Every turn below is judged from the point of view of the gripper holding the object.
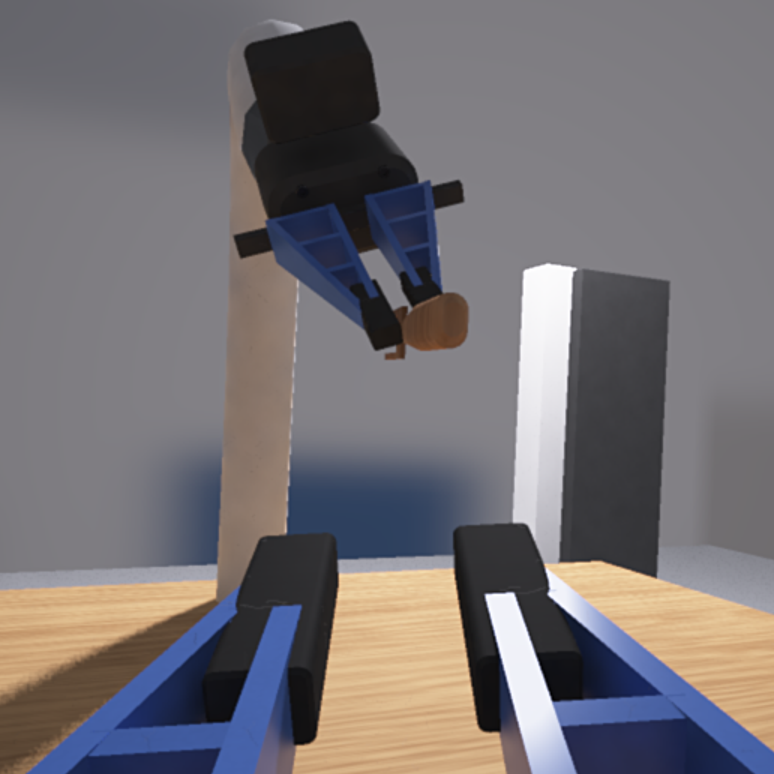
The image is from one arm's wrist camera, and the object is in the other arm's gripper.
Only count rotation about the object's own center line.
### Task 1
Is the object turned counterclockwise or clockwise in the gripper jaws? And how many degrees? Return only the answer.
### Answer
19 degrees counterclockwise
